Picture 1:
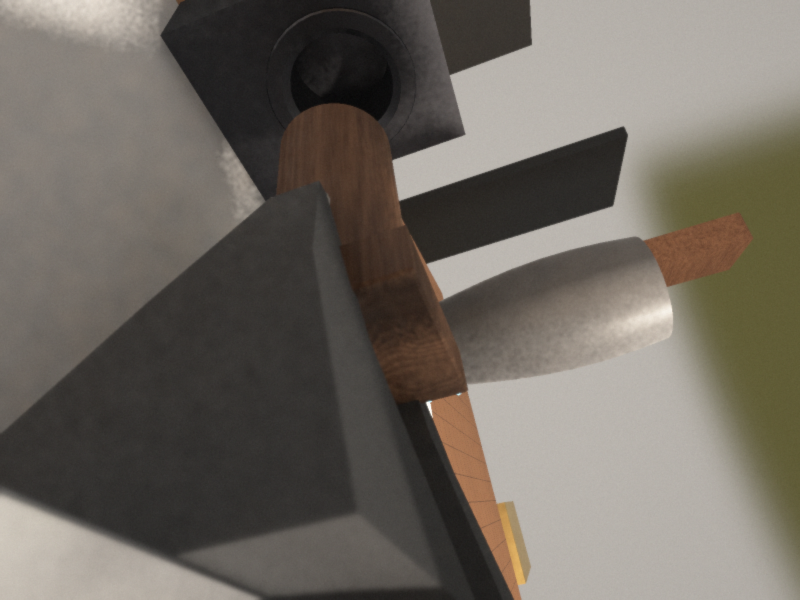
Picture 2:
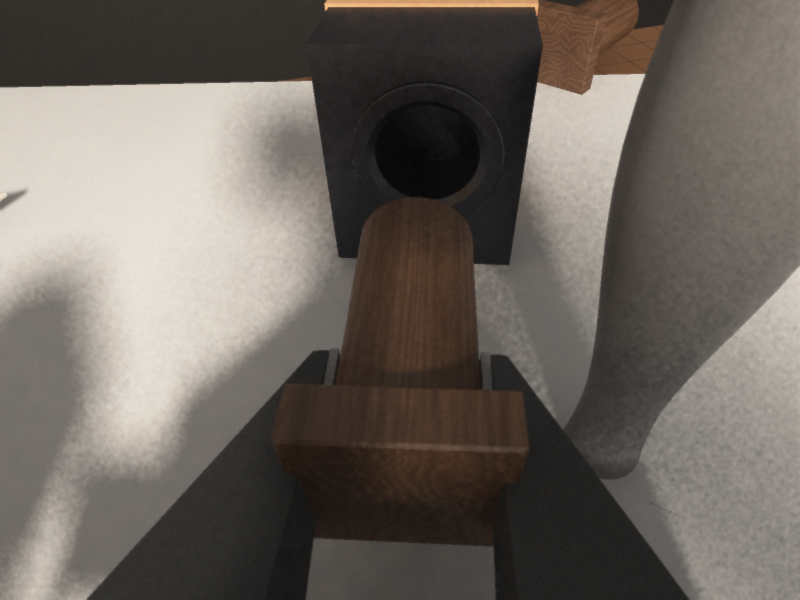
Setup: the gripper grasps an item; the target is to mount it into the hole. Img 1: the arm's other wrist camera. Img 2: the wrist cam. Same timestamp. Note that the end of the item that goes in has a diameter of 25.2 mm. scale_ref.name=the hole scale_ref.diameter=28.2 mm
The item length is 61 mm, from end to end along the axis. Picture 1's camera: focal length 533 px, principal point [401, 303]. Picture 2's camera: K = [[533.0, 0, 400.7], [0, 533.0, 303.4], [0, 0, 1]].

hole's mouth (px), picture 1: [342, 90]
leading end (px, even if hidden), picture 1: [335, 151]
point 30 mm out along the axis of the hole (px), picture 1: [344, 146]
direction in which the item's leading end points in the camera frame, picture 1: [-0.10, -0.74, 0.66]
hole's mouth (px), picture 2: [426, 159]
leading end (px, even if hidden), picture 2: [416, 240]
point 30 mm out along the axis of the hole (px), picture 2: [417, 229]
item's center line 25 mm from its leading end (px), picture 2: [411, 321]
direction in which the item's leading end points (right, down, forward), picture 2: [0.06, -0.72, 0.69]
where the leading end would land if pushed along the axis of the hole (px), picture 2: [426, 166]
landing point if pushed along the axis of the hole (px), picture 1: [335, 93]

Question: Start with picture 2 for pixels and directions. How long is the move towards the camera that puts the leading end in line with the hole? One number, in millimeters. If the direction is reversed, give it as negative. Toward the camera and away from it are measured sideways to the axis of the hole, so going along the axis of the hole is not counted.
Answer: +2

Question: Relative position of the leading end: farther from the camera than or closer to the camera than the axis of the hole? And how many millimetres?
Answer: 2 mm farther

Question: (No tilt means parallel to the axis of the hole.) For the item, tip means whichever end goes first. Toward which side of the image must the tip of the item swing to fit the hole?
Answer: Right

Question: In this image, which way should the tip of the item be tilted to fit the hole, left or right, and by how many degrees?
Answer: Right, 2.7 degrees
